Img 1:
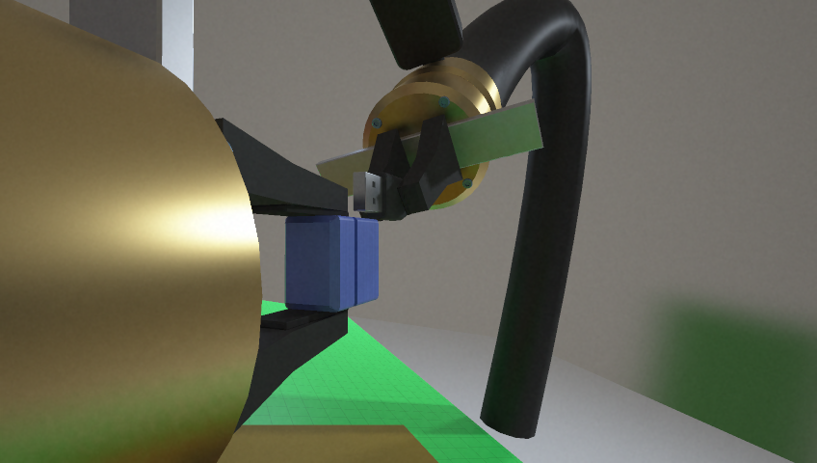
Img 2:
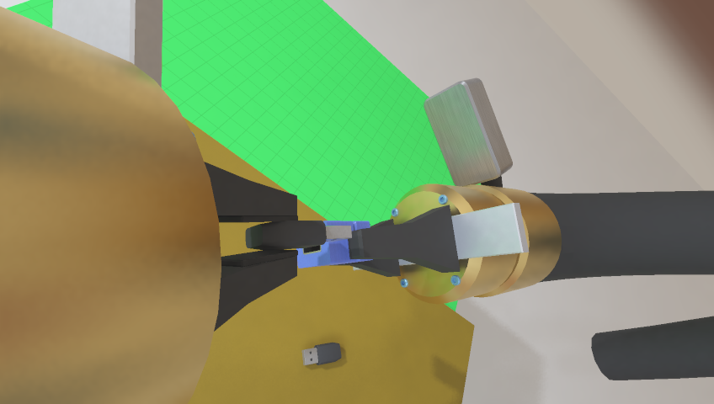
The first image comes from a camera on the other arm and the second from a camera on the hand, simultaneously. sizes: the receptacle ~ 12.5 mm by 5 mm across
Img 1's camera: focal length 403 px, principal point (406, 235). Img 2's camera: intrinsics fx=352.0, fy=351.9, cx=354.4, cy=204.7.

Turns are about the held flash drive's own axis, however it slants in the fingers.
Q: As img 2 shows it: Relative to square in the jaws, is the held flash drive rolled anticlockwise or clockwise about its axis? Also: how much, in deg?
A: 10° anticlockwise
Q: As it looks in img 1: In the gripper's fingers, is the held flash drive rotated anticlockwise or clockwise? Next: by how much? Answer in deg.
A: 10° clockwise
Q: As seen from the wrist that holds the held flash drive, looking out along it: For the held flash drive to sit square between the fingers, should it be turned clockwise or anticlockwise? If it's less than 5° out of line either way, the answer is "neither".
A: Clockwise
